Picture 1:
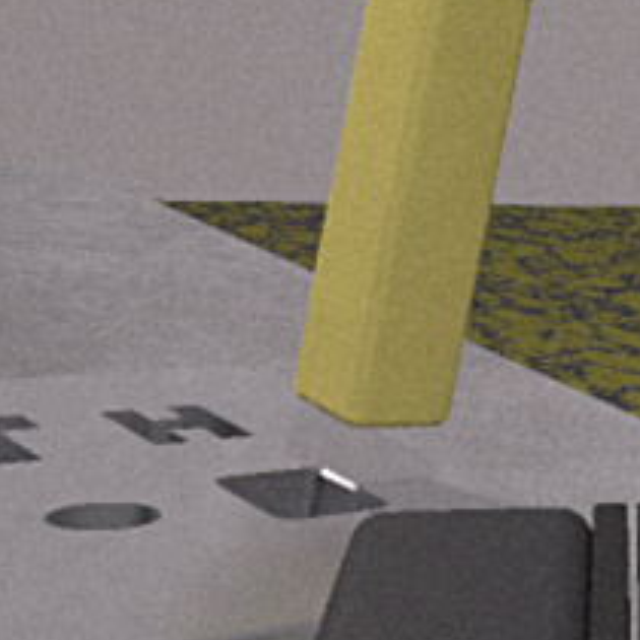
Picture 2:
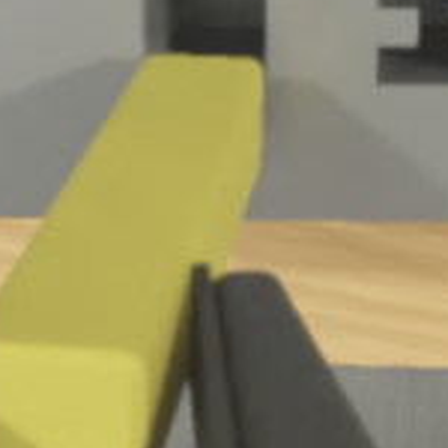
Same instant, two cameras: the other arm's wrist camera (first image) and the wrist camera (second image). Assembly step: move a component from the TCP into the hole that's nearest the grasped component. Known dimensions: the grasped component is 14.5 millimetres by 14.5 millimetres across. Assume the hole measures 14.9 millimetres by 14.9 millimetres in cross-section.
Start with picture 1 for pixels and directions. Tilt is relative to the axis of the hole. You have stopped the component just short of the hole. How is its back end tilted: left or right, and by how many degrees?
Right, 3°
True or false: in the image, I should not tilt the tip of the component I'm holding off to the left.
True
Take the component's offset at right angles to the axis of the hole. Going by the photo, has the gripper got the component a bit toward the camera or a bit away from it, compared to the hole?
A bit away from the camera, 5.5 mm.
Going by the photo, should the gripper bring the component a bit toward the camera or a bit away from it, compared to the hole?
A bit toward the camera, 5.5 mm.
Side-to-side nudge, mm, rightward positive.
-6.5 mm
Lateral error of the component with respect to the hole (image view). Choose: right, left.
Right
